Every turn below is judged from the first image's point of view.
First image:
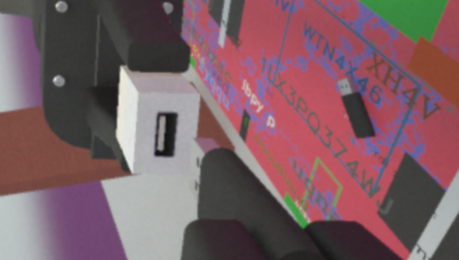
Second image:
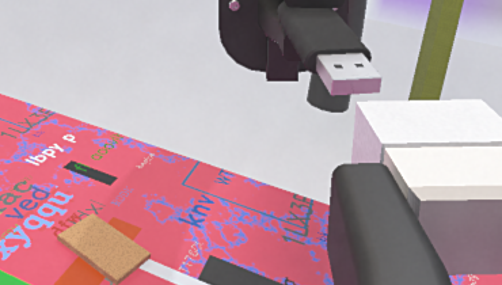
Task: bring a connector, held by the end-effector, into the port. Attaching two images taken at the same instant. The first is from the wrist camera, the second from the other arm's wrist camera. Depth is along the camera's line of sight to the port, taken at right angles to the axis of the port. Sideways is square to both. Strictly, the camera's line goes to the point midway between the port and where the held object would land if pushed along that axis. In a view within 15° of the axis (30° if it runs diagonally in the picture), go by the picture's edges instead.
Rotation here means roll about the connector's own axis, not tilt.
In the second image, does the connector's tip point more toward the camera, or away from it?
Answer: Toward
